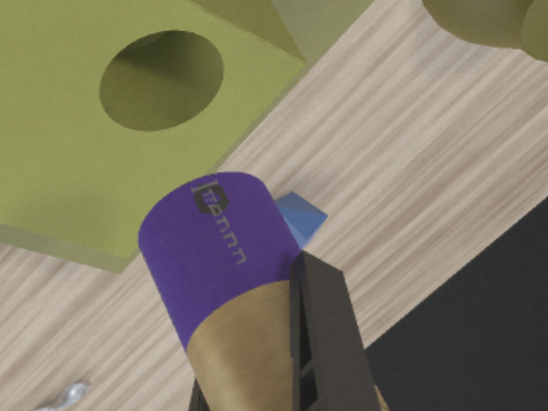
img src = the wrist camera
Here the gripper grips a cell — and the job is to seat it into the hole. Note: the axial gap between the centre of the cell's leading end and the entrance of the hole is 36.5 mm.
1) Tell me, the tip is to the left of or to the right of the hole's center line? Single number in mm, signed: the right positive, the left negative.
-3
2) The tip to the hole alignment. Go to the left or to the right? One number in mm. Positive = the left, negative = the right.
-3
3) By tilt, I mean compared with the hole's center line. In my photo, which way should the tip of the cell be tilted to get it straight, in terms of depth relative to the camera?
Away from the camera
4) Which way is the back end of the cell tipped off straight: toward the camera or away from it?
The back end is tipped away from the camera.
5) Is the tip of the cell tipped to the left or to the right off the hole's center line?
left
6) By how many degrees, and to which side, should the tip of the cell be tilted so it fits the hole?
2° to the right
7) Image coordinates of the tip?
(203, 218)
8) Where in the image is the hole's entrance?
(162, 82)
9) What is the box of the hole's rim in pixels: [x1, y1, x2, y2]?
[99, 30, 223, 131]
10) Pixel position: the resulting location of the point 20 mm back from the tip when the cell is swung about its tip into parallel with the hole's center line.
(239, 302)
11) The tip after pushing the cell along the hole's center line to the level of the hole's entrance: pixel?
(149, 91)
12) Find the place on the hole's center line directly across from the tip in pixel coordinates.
(219, 209)
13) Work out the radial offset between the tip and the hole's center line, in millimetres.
3
